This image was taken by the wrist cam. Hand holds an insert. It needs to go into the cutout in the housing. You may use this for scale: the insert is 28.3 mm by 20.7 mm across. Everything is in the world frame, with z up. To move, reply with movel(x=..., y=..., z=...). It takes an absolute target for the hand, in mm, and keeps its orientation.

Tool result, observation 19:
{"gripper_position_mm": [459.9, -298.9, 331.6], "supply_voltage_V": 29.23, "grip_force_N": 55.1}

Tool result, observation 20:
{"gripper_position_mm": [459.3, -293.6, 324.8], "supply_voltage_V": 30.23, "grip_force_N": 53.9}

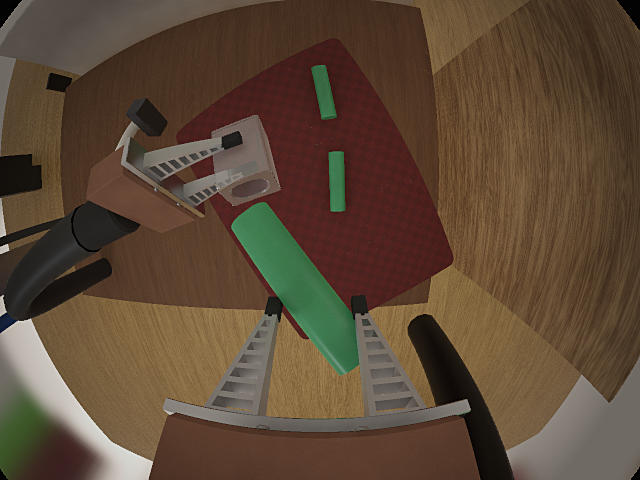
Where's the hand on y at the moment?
-293.6

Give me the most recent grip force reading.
53.9 N

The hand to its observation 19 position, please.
movel(x=459.9, y=-298.9, z=331.6)
